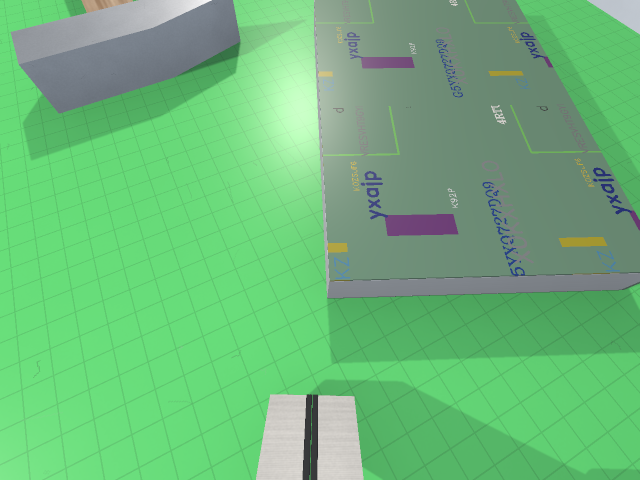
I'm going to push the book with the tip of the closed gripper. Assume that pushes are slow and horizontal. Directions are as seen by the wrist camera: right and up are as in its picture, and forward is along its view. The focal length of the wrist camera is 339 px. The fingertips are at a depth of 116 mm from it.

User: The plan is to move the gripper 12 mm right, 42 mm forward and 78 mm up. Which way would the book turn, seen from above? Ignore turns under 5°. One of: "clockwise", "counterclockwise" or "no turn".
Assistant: clockwise
